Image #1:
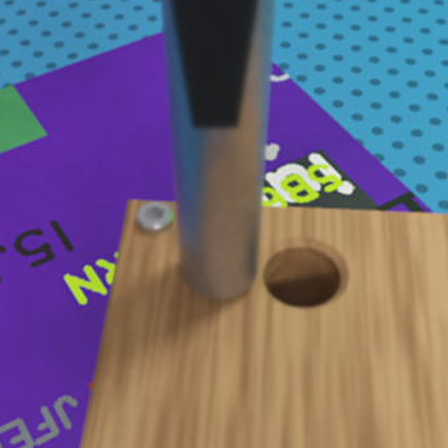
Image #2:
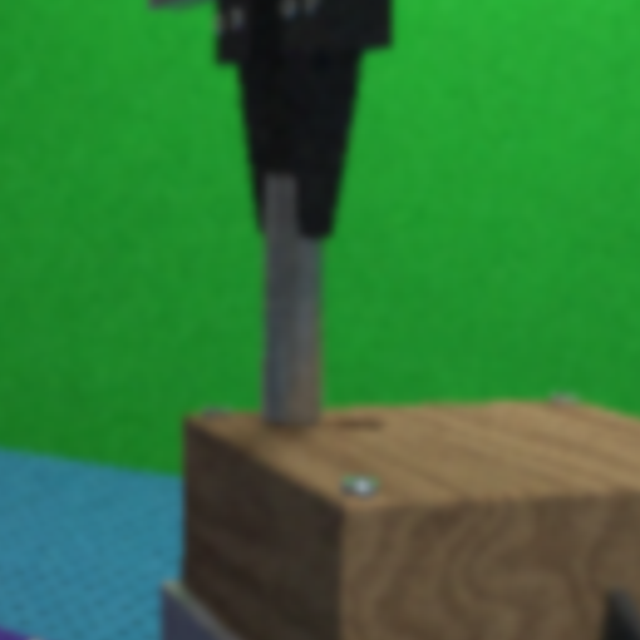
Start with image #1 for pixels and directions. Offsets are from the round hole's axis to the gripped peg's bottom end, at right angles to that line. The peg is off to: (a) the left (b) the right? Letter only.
a
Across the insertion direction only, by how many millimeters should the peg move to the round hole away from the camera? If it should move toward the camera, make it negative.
+2 mm
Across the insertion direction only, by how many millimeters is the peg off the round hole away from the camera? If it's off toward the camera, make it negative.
-2 mm
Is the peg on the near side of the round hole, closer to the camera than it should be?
Yes
